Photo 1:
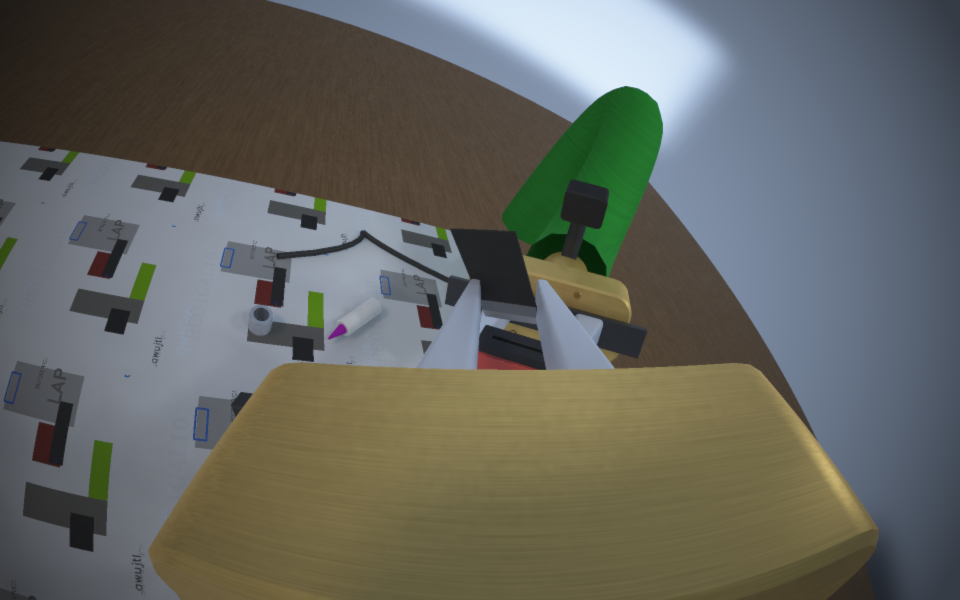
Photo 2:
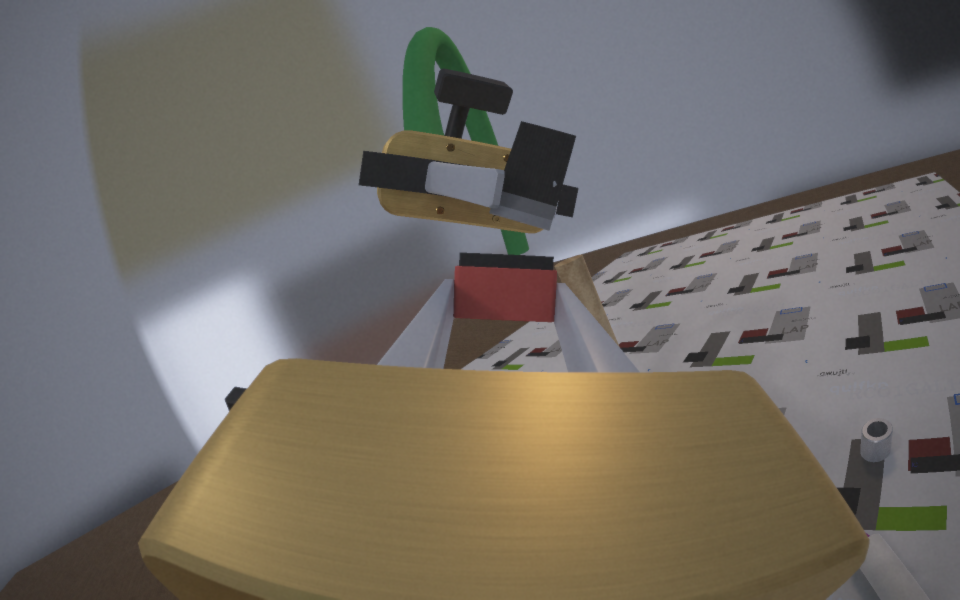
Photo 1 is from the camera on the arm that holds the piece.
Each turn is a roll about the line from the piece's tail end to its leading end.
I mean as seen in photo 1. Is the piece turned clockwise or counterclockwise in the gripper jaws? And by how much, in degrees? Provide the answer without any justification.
23° clockwise
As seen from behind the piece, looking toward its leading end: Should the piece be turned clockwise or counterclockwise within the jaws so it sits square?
Counterclockwise
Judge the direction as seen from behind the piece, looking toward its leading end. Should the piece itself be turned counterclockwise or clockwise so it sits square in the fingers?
Counterclockwise
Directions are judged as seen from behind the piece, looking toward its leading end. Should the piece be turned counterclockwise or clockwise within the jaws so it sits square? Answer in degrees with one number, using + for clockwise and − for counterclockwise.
-23
